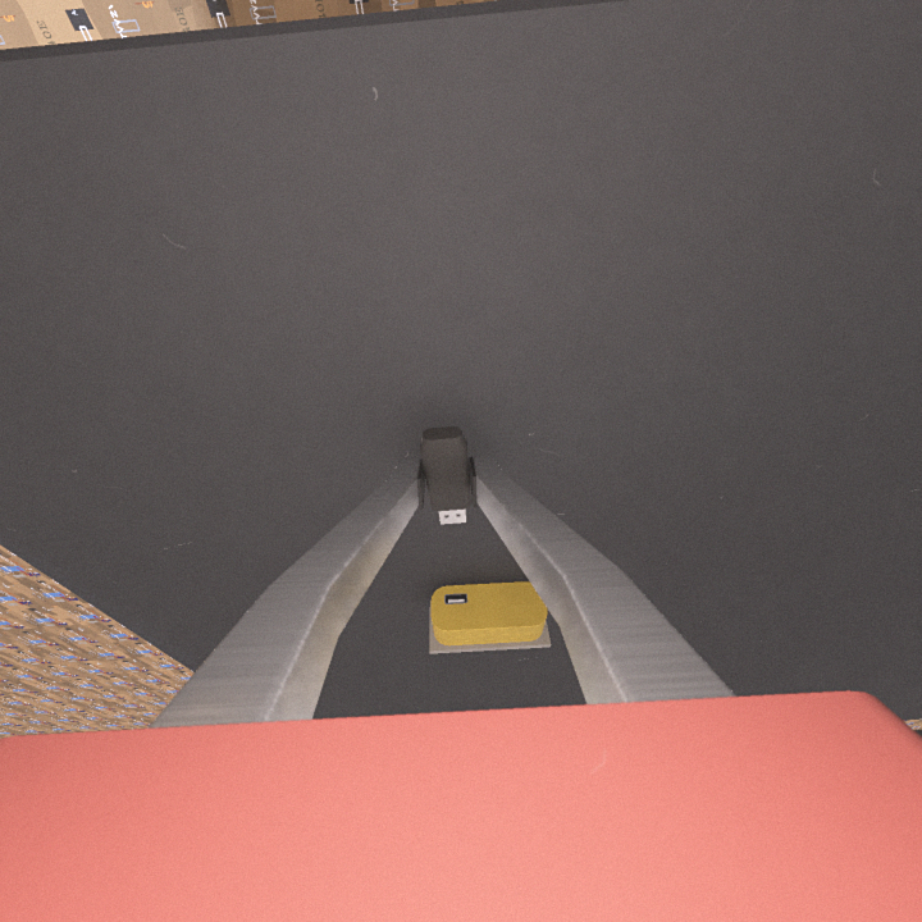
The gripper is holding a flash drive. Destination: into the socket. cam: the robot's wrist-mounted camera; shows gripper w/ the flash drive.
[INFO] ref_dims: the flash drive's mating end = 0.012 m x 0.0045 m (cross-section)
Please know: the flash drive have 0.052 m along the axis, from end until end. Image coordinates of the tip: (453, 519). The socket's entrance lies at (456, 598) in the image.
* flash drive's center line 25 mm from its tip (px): (448, 483)
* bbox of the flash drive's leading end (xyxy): [440, 514, 466, 524]
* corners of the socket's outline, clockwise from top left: (445, 595), (466, 594), (466, 602), (445, 603)
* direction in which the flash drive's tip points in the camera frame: [0.07, 0.72, 0.69]
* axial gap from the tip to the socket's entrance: 82.7 mm
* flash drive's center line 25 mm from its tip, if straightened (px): (451, 482)
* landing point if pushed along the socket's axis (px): (458, 603)
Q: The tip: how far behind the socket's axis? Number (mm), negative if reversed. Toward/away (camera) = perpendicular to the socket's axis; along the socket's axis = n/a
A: -3.5
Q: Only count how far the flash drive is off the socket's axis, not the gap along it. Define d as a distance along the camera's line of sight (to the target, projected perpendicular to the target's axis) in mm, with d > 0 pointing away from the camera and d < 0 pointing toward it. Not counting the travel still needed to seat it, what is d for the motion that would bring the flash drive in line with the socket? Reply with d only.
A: 3.5
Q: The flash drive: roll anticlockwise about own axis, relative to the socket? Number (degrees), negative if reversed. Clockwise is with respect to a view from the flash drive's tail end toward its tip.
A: 0
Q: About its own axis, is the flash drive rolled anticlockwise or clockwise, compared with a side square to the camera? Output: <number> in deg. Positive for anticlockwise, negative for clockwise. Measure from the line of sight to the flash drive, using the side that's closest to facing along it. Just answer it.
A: -4
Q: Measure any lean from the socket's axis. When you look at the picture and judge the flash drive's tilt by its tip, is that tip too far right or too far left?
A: The tip is too far right.
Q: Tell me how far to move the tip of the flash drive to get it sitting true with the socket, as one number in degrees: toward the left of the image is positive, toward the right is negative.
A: 3°
